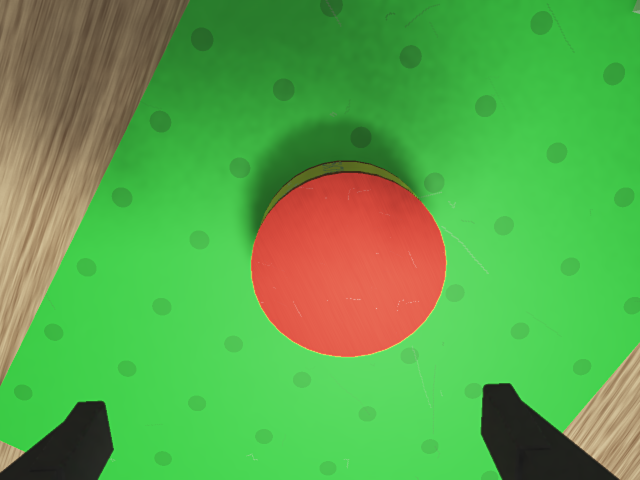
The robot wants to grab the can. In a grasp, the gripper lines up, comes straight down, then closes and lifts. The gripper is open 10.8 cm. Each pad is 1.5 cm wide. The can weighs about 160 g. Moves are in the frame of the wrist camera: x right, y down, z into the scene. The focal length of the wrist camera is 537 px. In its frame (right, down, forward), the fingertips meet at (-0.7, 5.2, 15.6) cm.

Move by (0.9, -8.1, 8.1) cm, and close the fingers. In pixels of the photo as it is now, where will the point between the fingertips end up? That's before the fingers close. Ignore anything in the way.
(324, 174)

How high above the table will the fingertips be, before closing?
1.9 cm

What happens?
It slips out as the fingers close.

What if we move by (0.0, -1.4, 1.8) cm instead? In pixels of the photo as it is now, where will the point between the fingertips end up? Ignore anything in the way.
(298, 356)

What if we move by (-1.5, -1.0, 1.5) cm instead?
(250, 370)

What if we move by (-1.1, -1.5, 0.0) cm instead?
(256, 365)

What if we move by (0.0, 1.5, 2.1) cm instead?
(298, 443)
